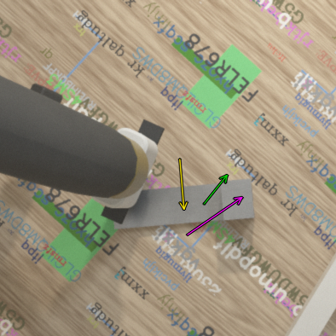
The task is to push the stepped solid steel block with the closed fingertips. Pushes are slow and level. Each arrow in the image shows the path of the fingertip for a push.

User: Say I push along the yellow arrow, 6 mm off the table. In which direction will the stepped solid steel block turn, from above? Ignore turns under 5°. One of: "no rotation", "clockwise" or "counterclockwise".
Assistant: counterclockwise
